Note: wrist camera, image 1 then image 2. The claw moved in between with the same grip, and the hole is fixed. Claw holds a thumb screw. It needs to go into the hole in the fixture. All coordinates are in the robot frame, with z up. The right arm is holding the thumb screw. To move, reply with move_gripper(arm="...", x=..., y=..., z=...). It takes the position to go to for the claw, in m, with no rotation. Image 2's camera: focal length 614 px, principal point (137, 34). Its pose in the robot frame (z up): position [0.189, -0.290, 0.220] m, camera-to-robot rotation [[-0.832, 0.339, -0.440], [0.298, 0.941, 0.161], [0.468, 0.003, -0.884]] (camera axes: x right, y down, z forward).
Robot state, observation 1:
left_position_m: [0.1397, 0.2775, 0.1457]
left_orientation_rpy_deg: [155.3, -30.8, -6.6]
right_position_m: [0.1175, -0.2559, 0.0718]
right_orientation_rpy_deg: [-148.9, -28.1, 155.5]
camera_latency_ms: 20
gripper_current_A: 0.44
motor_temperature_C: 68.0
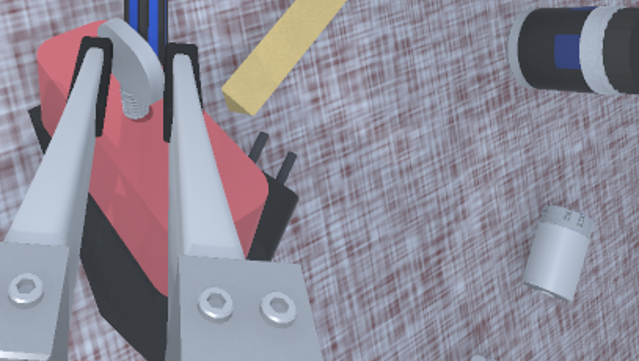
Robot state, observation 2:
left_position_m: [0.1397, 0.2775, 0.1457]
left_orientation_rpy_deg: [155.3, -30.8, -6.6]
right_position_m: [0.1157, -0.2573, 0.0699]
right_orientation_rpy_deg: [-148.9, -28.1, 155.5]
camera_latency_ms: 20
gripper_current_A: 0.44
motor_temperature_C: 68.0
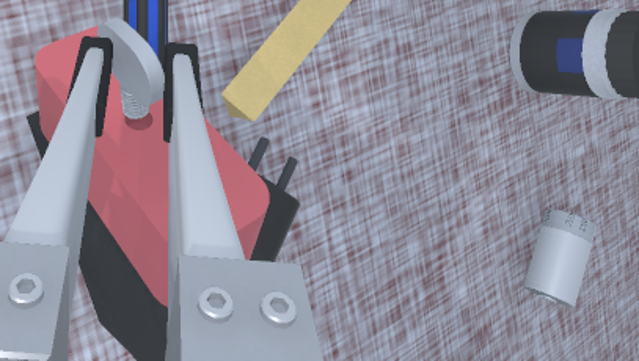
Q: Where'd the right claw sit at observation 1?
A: [0.1175, -0.2559, 0.0718]
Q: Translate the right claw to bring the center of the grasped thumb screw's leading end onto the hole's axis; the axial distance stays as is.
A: move_gripper(arm="right", x=0.1133, y=-0.2582, z=0.0687)
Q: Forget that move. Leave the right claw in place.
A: move_gripper(arm="right", x=0.1157, y=-0.2573, z=0.0699)
